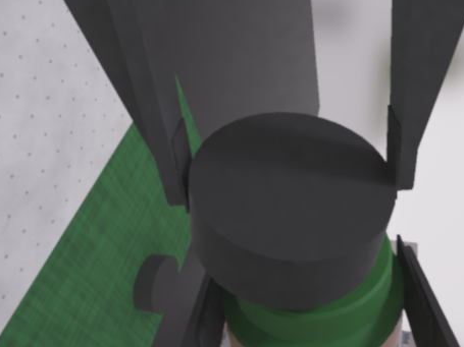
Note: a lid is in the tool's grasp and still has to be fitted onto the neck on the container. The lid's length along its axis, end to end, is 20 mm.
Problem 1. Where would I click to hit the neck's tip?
[310, 244]
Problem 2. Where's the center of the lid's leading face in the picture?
[287, 220]
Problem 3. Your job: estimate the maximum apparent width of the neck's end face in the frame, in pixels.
157 px
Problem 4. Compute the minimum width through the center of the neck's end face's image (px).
118 px
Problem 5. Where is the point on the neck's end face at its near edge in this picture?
[317, 313]
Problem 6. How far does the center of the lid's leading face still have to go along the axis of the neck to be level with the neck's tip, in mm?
10.7 mm
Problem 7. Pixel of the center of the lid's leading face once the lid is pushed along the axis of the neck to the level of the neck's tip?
[289, 245]
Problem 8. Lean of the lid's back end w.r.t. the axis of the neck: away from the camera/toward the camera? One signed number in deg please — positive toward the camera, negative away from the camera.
8
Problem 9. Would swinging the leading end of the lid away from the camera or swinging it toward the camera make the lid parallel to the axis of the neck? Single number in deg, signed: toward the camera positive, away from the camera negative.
8
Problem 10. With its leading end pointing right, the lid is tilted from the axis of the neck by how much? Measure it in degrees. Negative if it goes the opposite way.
-10
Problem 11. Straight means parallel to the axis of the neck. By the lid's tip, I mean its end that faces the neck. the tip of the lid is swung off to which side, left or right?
left
